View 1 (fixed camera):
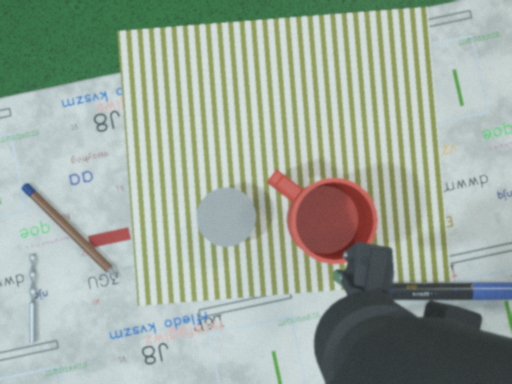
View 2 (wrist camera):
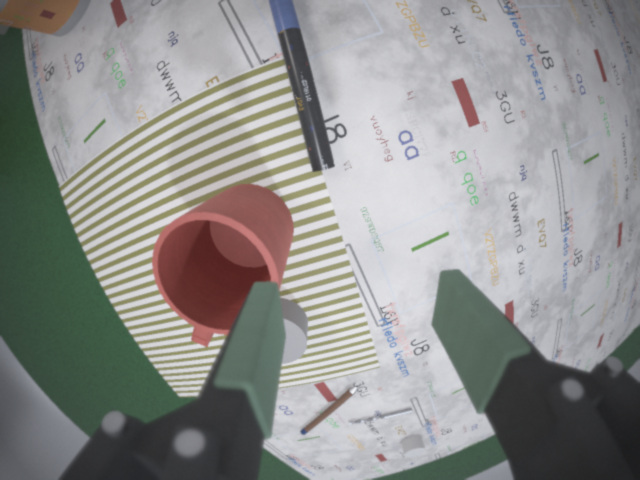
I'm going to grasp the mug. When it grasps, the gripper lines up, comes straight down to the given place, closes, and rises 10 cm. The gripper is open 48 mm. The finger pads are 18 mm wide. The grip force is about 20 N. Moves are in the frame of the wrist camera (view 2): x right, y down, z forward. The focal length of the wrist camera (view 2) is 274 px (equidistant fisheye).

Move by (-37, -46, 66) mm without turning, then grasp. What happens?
A finger hits the mug on the way in.

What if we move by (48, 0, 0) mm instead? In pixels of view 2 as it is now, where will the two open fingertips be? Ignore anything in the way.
(434, 307) and (540, 289)

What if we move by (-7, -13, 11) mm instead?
(267, 266) and (407, 258)
